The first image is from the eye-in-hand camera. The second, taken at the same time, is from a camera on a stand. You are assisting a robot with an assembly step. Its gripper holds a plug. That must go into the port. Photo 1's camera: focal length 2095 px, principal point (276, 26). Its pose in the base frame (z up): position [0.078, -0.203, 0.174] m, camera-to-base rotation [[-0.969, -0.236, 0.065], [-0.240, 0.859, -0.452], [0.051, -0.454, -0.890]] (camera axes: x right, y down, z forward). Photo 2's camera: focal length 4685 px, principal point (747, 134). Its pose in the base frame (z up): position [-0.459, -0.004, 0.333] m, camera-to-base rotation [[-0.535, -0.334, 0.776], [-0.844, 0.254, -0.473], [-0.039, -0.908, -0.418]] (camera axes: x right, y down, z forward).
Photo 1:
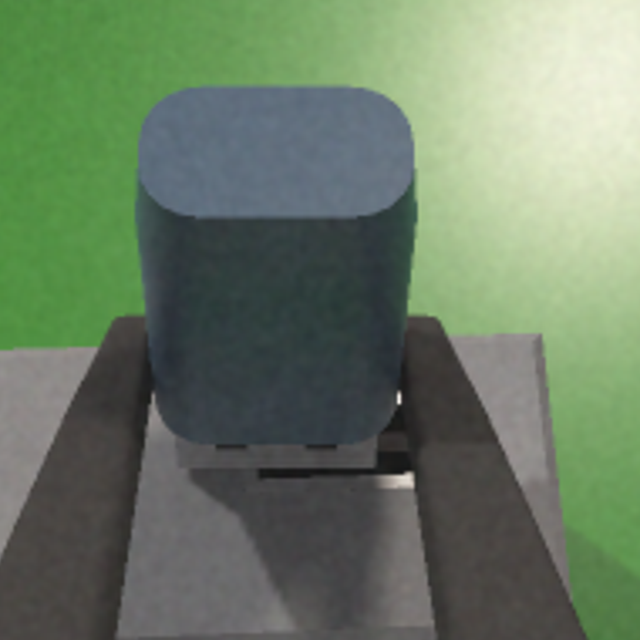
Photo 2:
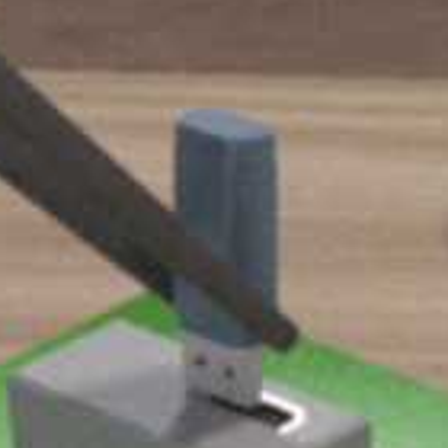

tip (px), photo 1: (276, 440)
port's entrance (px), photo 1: (357, 440)
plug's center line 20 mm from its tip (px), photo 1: (276, 310)
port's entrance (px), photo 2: (256, 408)
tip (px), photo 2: (227, 392)
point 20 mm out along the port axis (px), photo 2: (244, 280)
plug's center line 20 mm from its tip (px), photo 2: (226, 257)
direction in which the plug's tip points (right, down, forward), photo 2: [-0.02, 0.96, 0.29]
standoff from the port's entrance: 0.0007 m
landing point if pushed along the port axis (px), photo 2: (227, 396)
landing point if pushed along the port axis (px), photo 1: (275, 443)
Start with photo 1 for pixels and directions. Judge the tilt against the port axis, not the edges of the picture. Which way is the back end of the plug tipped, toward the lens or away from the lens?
Away from the lens
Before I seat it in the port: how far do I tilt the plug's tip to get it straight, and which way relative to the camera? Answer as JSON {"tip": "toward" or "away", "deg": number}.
{"tip": "away", "deg": 7}
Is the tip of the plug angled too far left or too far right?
Too far right
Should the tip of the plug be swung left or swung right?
It should be swung left.
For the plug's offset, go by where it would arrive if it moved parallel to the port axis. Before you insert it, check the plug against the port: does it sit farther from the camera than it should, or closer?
Closer
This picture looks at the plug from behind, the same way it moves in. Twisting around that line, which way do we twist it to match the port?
Counterclockwise.
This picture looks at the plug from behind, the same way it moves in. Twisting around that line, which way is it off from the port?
Clockwise.
